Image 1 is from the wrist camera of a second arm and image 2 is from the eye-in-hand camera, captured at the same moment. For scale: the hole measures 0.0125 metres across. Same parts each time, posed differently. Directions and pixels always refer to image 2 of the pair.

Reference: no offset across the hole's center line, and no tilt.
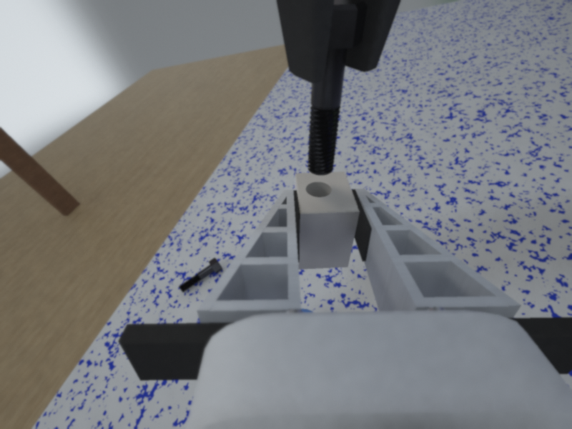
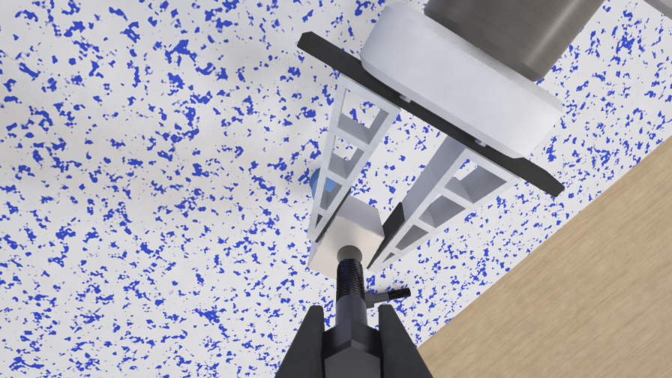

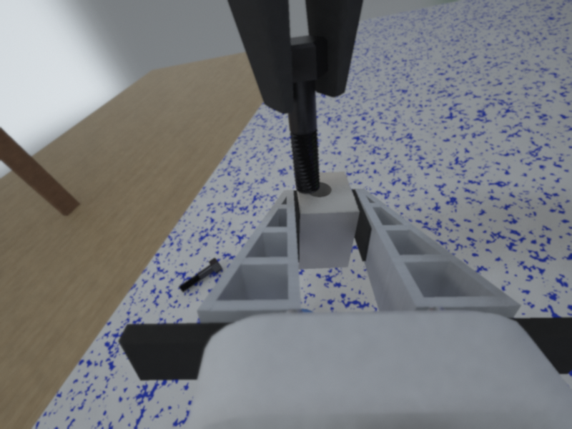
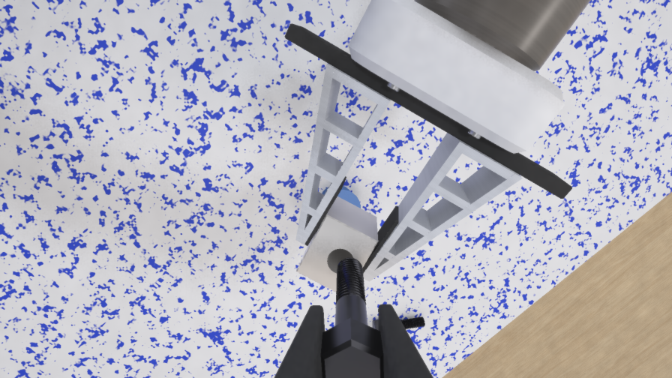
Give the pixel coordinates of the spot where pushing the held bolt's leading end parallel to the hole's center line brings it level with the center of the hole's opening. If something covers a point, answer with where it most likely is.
(349, 267)
